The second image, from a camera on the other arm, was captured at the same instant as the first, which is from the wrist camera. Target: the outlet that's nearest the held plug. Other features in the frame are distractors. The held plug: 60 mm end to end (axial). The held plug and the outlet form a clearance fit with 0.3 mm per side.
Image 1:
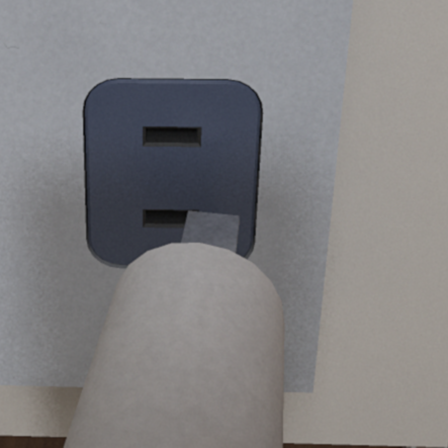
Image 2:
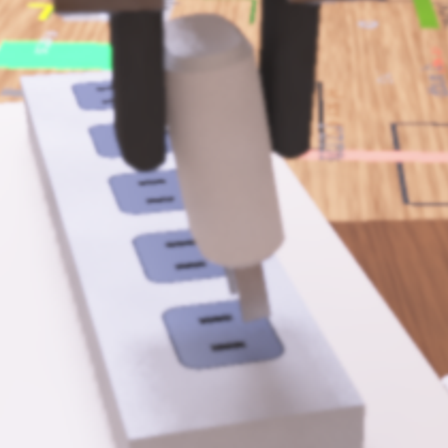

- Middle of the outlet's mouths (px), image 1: x=171, y=178
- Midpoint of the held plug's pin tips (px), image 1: x=212, y=259
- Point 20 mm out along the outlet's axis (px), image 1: x=173, y=268
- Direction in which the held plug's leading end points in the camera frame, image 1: [0.19, -0.36, 0.91]
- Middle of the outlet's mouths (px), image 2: x=221, y=332
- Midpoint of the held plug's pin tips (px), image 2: x=250, y=305
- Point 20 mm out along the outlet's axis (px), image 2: x=219, y=251
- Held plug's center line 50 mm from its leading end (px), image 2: x=207, y=84
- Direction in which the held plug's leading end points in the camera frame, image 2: [0.11, 0.80, 0.60]
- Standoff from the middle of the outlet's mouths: 9.5 mm
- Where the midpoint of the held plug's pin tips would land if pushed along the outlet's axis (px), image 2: x=250, y=342
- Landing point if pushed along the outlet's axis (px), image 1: x=207, y=218
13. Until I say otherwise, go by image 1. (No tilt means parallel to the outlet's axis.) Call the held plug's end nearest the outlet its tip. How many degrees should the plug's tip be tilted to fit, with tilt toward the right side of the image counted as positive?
-8.8°
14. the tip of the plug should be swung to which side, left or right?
left
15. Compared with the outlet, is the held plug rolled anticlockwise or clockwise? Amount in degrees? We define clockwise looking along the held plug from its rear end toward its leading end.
0.0 deg
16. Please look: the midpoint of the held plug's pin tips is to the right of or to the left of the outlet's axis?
Right
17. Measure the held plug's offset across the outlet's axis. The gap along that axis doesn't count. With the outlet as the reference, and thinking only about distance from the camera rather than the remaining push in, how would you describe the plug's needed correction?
Closer to the camera
